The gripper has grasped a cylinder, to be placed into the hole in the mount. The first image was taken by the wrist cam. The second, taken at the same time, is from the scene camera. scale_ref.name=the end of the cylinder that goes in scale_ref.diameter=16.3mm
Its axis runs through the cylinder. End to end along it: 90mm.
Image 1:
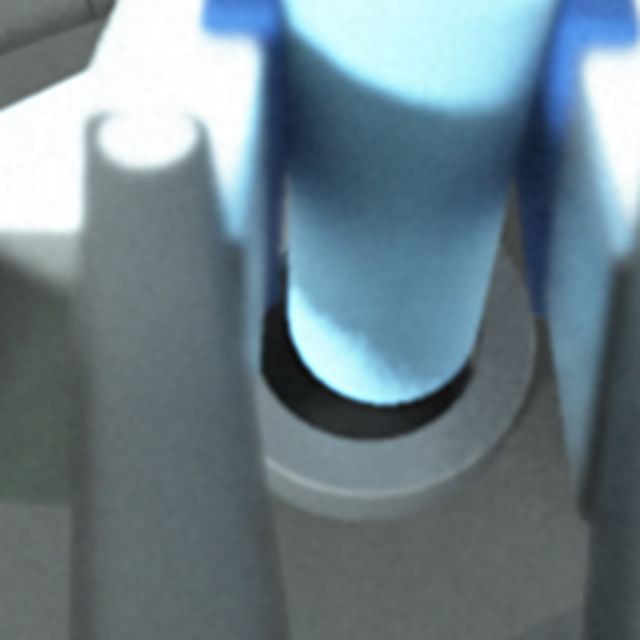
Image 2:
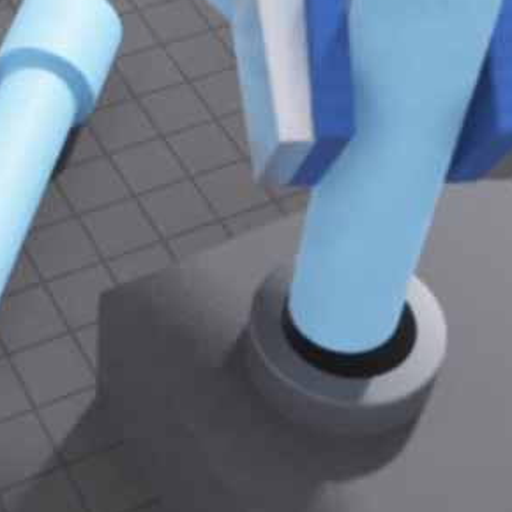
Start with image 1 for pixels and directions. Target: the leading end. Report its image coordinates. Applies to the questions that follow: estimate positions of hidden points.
[383, 319]

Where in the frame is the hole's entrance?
[366, 327]

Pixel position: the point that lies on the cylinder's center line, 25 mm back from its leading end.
[396, 197]

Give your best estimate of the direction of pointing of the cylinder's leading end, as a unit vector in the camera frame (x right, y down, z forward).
[0.01, 0.51, 0.86]

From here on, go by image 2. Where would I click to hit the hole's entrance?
[348, 322]

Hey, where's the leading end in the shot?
[341, 315]

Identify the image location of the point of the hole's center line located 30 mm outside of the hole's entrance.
[386, 188]

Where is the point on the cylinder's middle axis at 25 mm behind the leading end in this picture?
[371, 204]

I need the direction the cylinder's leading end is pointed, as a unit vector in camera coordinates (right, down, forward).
[-0.03, 0.62, 0.78]

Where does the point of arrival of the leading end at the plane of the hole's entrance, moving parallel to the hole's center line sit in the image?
[339, 322]

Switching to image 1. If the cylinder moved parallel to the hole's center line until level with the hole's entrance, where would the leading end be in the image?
[382, 327]

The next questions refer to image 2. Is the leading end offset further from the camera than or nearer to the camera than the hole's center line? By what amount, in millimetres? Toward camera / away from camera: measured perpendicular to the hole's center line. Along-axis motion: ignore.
1 mm nearer
